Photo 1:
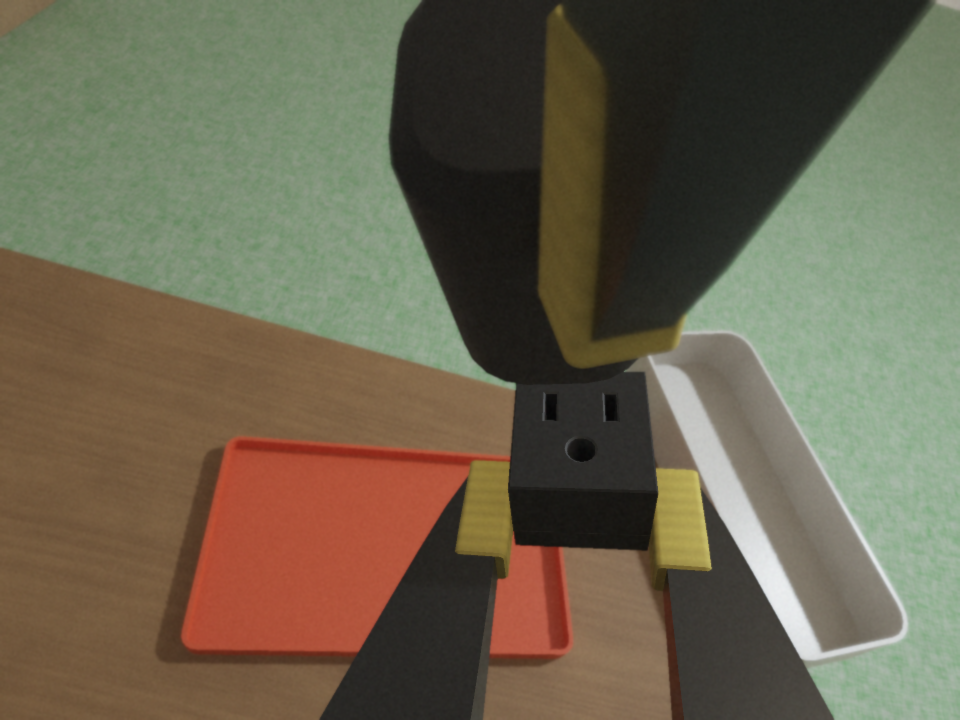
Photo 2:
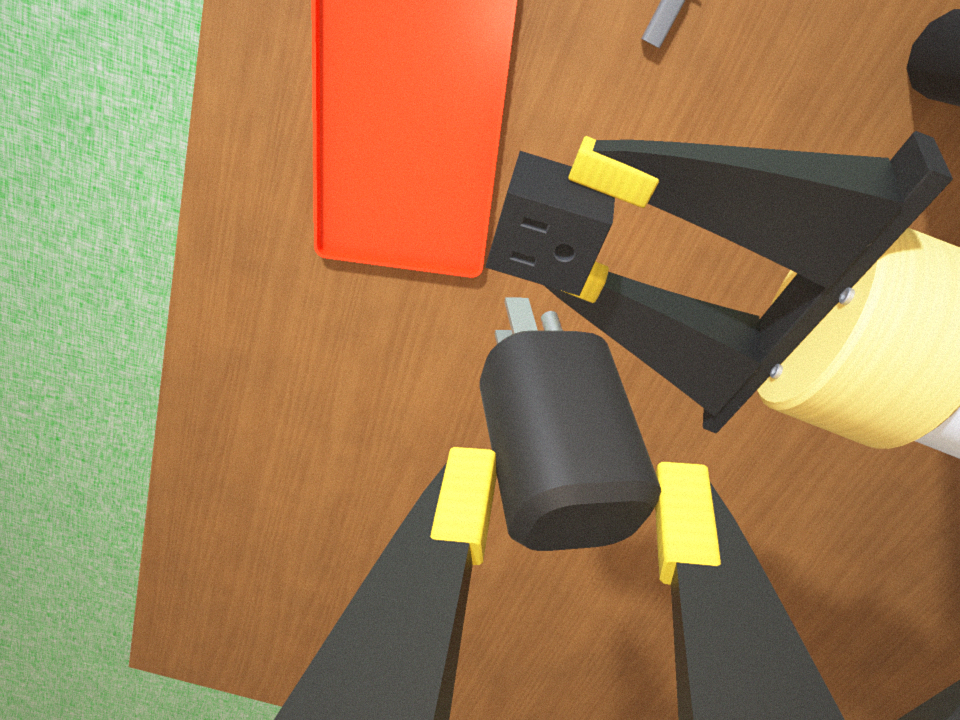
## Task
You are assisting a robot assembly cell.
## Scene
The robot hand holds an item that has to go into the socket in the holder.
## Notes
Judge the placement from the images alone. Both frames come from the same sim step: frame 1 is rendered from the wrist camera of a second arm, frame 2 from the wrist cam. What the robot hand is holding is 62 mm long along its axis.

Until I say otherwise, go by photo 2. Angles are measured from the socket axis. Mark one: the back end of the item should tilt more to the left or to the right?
left

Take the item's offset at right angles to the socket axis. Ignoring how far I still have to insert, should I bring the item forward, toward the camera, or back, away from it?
I should bring it forward.

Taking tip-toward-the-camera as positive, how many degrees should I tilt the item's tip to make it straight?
-3 degrees

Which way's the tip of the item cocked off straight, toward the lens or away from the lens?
Toward

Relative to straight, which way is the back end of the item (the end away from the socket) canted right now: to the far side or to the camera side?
Far side

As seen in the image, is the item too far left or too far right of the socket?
Too far left

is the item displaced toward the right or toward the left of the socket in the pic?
toward the left
